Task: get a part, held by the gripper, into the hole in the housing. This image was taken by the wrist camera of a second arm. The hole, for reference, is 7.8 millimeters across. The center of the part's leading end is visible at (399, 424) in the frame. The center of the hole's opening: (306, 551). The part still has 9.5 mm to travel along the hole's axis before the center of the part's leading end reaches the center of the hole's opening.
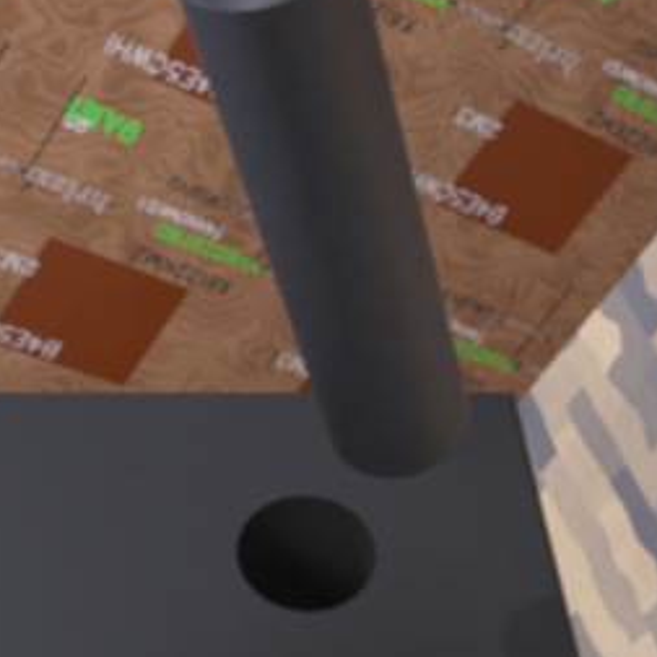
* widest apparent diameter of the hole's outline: 140 px
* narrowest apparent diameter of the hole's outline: 116 px
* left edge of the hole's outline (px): (236, 544)
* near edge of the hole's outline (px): (300, 611)
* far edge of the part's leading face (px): (398, 377)
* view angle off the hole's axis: 40°
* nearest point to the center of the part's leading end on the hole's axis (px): (309, 424)

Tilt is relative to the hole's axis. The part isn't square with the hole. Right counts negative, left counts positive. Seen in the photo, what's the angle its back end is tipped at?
13°

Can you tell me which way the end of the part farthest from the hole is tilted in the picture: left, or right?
Left

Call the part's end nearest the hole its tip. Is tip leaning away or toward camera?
away

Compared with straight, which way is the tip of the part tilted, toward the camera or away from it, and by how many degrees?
Away from the camera, 8°

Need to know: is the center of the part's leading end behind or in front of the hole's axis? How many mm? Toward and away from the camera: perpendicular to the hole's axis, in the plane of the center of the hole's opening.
behind, 0.6 mm
